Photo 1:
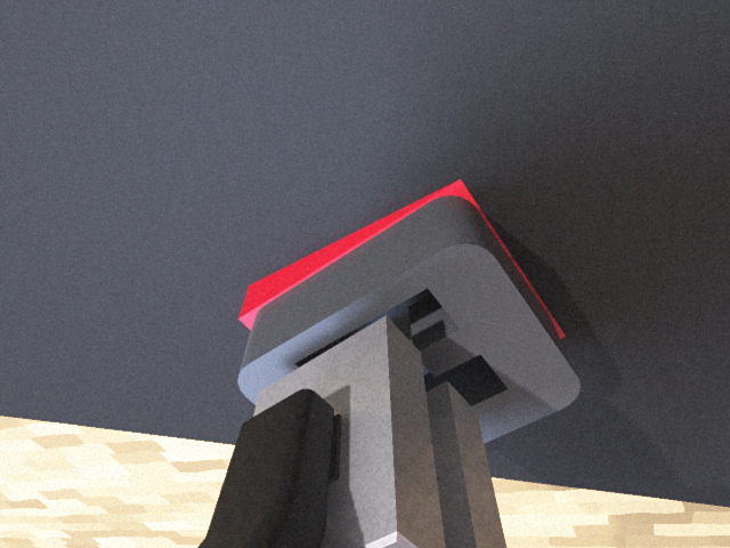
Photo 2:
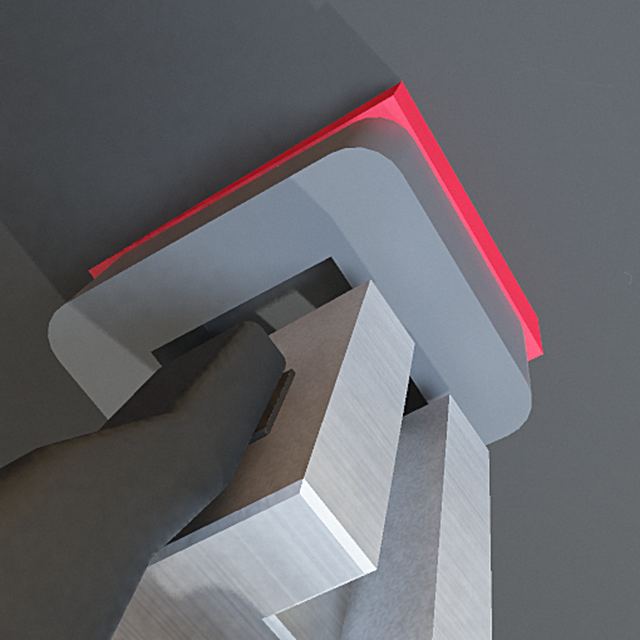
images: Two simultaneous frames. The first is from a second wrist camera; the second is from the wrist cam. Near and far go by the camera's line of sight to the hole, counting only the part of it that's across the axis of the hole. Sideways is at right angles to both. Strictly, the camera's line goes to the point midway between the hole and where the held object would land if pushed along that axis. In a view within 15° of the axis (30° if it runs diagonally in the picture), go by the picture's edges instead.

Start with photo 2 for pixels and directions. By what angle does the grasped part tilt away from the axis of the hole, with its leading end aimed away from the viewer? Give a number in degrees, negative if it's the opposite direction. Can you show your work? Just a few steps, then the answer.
Leading end at (340,413)
30 mm back along its center line: (305,528)
If it were straight, that would be at (305,528)
The difference has a component of 0.0 px toward the viewer
At about 5.35 px/mm, that's 0.0 / 5.35 = 0.0 mm
Its back end leans asin(0.0 / 30) = 0° that way
Answer: 0
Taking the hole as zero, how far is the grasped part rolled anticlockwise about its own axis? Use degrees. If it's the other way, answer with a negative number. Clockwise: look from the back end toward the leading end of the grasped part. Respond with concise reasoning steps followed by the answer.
Across its leading end, its midline runs from (280,333) to (396,487)
Matched to the hole, that would run from (282,331) to (393,488)
So it's rolled about 2° anticlockwise
Answer: 2
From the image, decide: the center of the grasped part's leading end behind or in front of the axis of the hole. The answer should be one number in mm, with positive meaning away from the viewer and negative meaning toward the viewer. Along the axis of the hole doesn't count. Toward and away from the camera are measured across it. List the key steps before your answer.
Photo 2: leading end at (340,413), hole at (299,390)
Photo 1: leading end at (369,399), hole at (403,376)
Let g be the gap along the axis, d the offset away from photo 2's camera, and s the offset to the right in photo 2
s ≈ 8.6 mm
In photo 2 it looks 1.1 mm out along the axis: 0.56 g + 0.82 d - 0.04 s = 1.1
In photo 1 it looks 5.1 mm out along the axis: 0.7 g - 0.68 d - 0.24 s = 5.1
Solving: g = 7.2 mm, d = -3.1 mm
Answer: -3.1
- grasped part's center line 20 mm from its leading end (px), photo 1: (369,464)
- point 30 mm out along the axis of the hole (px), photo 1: (411,472)
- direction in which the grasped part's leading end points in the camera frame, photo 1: [0.00, -0.55, 0.84]
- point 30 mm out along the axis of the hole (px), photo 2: (256,493)
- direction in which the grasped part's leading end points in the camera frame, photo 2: [0.05, -0.38, 0.92]
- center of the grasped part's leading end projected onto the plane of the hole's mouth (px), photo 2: (346,392)
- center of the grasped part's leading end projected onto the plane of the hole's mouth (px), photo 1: (369,379)
